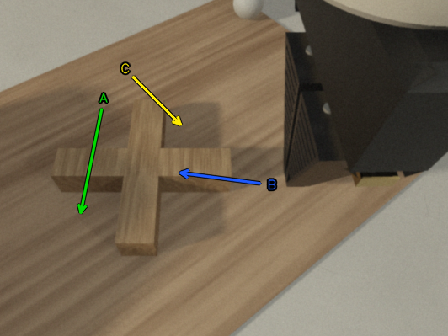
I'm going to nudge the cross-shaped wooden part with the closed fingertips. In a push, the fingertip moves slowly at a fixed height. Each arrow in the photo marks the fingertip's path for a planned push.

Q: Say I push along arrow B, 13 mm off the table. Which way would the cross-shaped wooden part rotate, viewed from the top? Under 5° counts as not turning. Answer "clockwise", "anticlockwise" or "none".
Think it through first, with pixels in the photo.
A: The push goes from [259, 183] to [180, 172].
In the photo, it goes mostly left.
The center of mass is at [144, 170].
The push's line passes through the center of mass.
Pushing left, through the center of mass, slides it with almost no turn.
Answer: none
